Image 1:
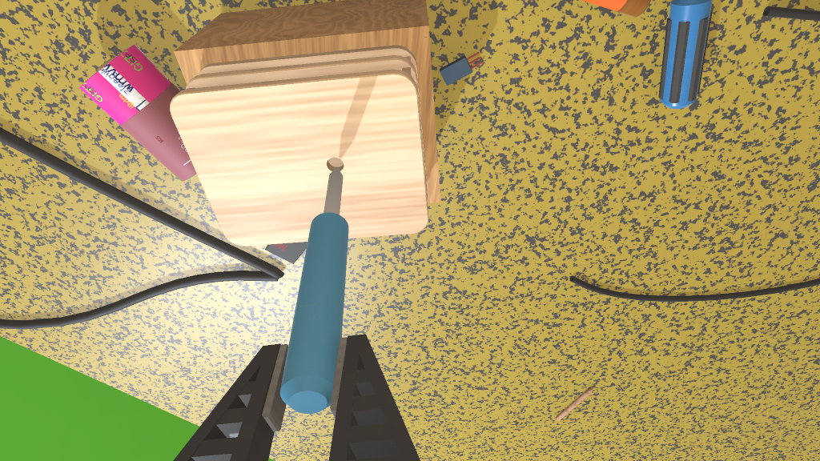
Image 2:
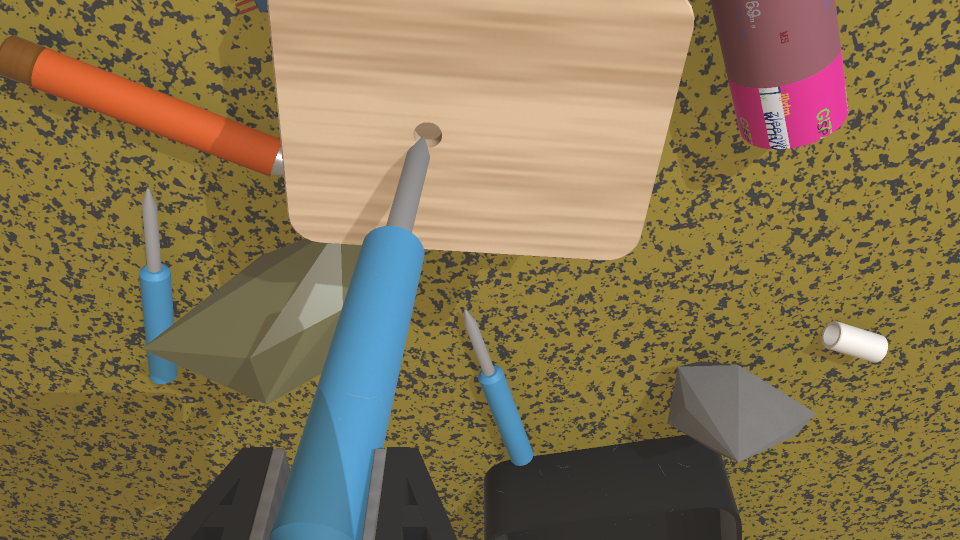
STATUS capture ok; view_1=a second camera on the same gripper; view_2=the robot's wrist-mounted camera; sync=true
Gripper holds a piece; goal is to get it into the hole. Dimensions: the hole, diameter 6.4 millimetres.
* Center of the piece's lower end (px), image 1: (337, 167)
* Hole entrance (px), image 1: (335, 164)
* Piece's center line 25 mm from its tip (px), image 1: (332, 203)
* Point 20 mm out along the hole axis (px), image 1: (327, 194)
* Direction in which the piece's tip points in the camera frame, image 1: [-0.07, -0.57, 0.82]
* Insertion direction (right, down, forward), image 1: [0.00, -0.62, 0.78]
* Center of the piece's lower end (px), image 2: (423, 137)
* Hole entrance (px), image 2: (427, 135)
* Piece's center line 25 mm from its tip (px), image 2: (405, 204)
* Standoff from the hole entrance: 2 mm
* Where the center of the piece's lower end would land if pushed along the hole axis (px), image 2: (423, 133)
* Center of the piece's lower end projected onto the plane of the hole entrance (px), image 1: (337, 165)

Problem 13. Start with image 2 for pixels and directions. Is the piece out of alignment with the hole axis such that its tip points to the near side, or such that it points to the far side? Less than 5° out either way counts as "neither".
neither

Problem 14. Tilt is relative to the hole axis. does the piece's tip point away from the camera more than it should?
no

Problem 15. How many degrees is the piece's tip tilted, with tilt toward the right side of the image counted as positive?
4°

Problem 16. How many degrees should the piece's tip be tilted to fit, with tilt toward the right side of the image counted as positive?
-4°

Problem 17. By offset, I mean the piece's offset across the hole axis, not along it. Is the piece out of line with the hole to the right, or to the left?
left

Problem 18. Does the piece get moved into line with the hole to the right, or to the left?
right
